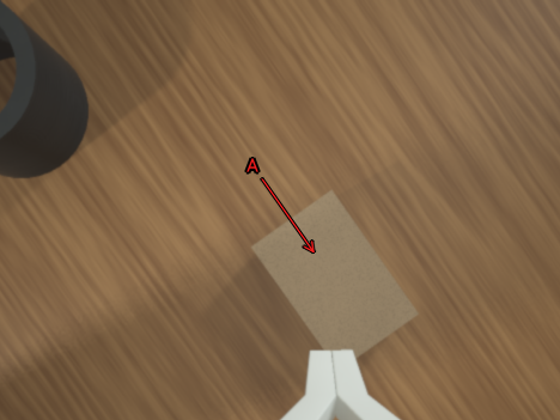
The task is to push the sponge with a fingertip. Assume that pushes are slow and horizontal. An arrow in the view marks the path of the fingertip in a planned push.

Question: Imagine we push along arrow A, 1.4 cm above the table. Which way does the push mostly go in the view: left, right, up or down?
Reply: down

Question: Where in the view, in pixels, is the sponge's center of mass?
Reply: [333, 280]

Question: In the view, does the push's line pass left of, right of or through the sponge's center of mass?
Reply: Through it

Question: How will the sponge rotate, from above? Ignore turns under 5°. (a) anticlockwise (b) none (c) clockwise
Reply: b
